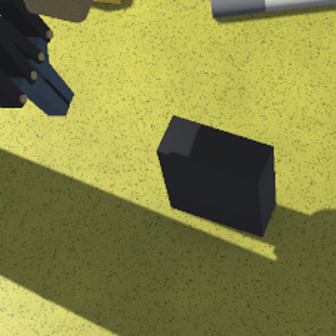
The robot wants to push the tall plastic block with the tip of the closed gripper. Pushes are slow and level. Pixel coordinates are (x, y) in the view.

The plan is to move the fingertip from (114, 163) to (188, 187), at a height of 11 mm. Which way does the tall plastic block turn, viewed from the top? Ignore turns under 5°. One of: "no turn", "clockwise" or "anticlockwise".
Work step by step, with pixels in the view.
In the view, it goes mostly right.
The center of mass is at (219, 178). Projected to the push's height, it's at (222, 198).
The push's line passes through the center of mass.
Pushing right, through the center of mass, slides it with almost no turn.
Answer: no turn
